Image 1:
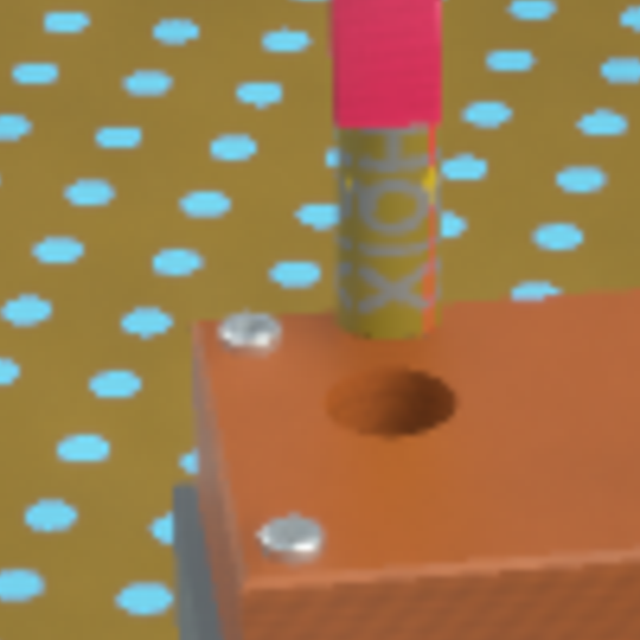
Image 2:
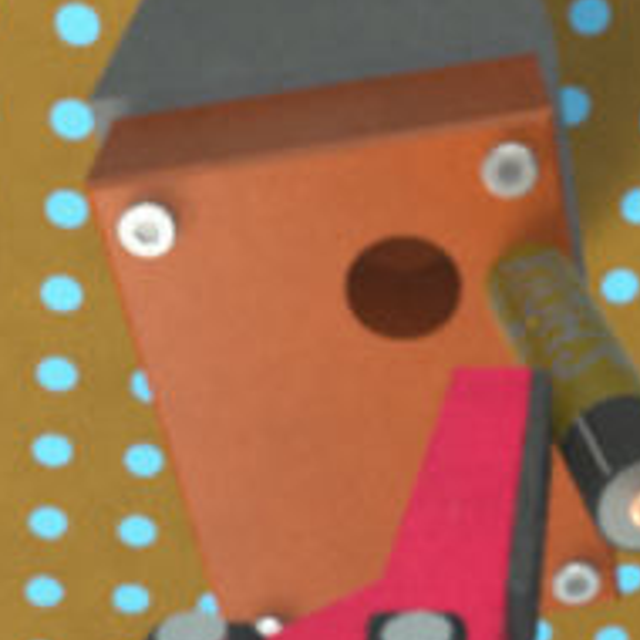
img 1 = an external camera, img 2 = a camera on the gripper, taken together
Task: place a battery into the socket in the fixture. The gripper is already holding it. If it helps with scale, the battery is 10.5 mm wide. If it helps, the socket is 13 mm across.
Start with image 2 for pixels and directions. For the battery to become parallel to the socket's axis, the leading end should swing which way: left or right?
Right
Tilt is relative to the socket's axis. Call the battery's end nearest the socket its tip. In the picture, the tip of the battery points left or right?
left
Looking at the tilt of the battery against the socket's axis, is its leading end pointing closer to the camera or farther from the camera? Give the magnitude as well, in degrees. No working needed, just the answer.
Closer, 1.4 deg
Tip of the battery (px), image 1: (388, 323)
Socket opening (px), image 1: (390, 402)
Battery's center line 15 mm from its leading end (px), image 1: (388, 178)
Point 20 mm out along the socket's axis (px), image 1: (387, 220)
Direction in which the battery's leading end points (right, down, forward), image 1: [0.00, 0.88, 0.47]
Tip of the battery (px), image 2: (528, 283)
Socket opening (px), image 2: (403, 288)
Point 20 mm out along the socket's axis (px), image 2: (406, 377)
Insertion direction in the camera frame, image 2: [-0.13, -0.47, 0.87]
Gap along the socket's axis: 0.9 mm
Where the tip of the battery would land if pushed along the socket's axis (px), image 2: (527, 280)
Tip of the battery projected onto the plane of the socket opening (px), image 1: (388, 331)
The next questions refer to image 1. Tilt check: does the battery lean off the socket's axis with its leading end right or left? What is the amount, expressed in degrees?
Left, 0.9 deg
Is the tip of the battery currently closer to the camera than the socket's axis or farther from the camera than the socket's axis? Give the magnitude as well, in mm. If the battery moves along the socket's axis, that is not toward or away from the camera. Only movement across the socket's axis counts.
Farther, 13.8 mm
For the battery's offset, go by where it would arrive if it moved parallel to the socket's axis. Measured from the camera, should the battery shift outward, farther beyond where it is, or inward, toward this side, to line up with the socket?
Inward
